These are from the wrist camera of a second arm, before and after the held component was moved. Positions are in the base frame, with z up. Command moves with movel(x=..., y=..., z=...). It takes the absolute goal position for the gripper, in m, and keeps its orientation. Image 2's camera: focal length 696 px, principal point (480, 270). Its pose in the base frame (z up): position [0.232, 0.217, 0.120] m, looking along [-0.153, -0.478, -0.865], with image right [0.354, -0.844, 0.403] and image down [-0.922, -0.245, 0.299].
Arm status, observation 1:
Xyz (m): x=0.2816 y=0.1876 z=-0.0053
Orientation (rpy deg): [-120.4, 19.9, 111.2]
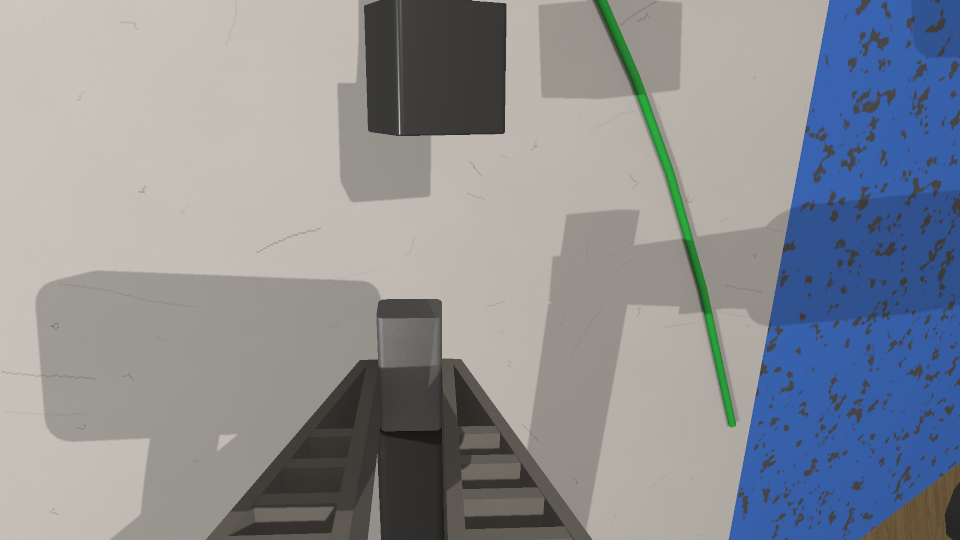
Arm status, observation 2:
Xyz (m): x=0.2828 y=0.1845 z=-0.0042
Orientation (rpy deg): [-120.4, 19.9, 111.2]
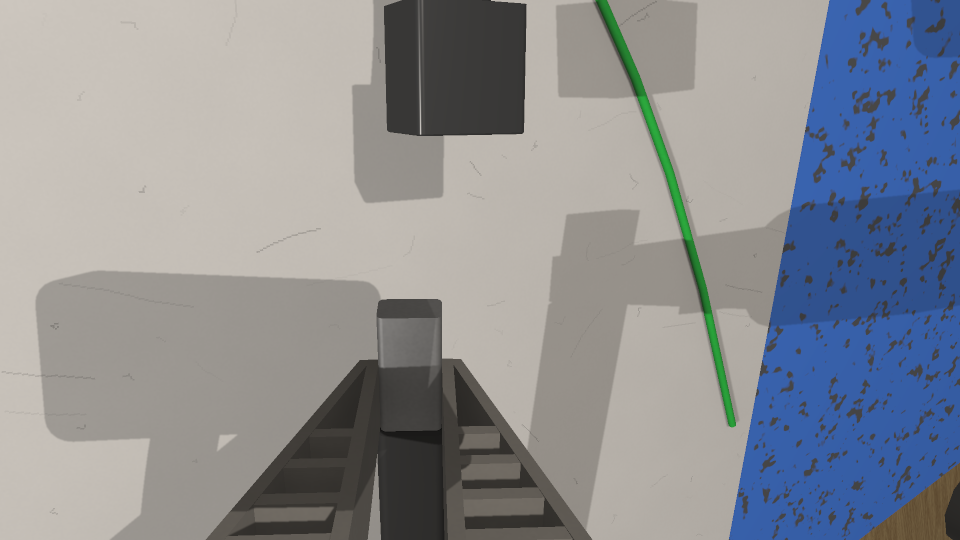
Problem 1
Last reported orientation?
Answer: [-120.4, 19.9, 111.2]

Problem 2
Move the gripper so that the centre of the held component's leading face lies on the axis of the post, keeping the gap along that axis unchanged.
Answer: movel(x=0.2777, y=0.1947, z=0.0023)

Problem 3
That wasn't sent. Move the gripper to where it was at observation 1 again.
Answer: movel(x=0.2816, y=0.1876, z=-0.0053)

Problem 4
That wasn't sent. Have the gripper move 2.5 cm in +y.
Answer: movel(x=0.2828, y=0.2095, z=-0.0042)
